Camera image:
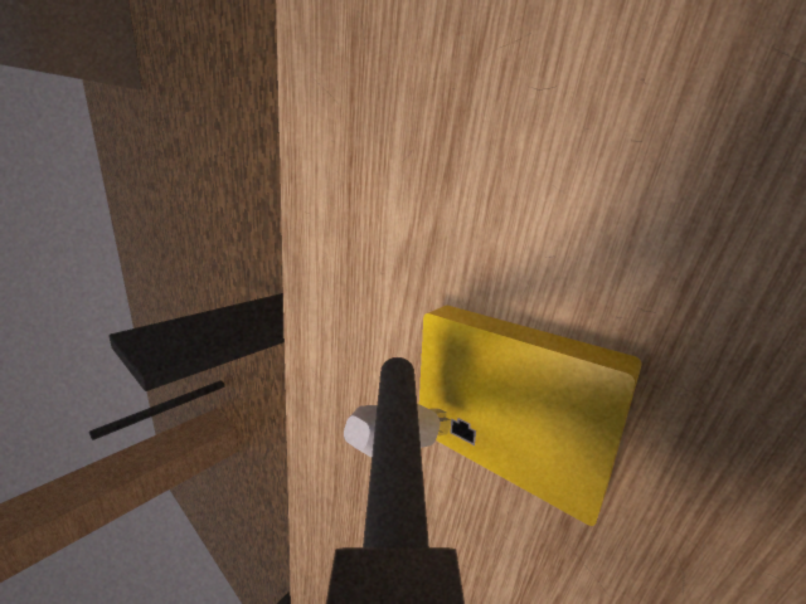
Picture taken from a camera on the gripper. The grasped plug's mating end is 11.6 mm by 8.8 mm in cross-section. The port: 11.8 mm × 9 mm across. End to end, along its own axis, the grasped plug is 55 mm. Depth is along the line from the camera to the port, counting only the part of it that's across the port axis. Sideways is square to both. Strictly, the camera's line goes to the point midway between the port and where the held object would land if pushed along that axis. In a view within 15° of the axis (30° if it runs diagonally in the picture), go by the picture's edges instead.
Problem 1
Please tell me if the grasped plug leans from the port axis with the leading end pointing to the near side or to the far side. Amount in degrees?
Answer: far side, 21°

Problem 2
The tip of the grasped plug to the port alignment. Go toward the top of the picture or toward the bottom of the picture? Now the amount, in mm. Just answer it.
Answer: down, 10.3 mm

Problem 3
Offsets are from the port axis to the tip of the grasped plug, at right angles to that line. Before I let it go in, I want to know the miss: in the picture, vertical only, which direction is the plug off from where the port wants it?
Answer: Up

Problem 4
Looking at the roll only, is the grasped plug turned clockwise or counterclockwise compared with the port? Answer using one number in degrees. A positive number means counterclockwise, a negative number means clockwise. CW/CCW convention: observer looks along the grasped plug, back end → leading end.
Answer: 1

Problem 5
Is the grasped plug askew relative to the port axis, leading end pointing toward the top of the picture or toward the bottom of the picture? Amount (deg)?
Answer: down, 14°

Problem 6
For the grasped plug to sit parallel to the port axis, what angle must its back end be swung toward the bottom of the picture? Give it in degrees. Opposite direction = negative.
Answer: 14

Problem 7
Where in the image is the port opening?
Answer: x=462, y=431

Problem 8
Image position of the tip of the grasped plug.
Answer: x=439, y=421

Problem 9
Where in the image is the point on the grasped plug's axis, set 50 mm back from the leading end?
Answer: x=367, y=431

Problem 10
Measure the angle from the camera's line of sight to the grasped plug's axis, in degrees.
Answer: 30°

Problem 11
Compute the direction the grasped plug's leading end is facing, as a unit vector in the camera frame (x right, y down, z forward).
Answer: [0.58, 0.20, 0.79]

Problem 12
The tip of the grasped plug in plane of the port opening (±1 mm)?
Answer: no

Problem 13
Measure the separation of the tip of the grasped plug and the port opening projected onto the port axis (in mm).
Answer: 11.8 mm

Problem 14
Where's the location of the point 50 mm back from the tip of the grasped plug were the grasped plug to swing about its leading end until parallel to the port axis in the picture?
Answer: x=360, y=489

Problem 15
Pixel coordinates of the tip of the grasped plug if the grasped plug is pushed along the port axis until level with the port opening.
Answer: x=453, y=410
